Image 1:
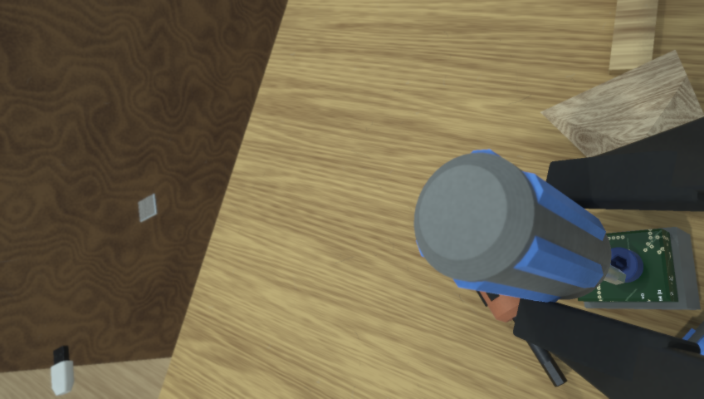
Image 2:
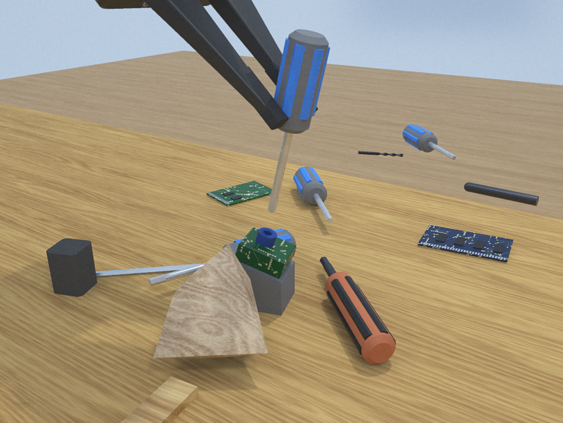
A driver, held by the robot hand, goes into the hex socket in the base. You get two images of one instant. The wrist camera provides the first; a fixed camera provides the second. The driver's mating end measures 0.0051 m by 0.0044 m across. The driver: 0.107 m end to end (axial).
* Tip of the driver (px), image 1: (618, 277)
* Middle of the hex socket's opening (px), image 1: (618, 264)
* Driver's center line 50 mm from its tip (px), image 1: (570, 257)
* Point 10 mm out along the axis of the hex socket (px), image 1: (608, 261)
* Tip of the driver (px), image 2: (271, 210)
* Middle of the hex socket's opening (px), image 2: (267, 232)
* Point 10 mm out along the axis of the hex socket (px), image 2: (272, 218)
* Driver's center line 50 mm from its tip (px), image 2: (288, 134)
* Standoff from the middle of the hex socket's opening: 12 mm
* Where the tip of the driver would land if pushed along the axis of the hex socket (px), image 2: (266, 227)
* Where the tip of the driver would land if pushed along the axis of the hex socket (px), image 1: (629, 279)
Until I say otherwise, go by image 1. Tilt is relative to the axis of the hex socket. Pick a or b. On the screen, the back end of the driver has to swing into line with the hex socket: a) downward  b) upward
a
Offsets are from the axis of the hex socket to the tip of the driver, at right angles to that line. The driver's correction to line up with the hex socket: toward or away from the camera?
Away
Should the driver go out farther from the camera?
Yes
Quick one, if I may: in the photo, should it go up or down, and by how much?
Up, 4 mm
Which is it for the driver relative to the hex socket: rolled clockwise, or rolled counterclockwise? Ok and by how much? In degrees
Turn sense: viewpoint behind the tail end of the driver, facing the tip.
Clockwise, 15.3°
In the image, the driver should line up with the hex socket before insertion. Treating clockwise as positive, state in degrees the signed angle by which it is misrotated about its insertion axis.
+15.3°
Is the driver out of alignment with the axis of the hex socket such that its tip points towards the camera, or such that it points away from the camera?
Away
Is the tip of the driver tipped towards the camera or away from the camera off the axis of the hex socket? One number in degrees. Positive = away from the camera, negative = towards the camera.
4.2
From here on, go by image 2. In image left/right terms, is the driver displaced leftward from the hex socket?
Yes
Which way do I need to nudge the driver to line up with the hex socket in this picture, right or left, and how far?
Right, 2 mm
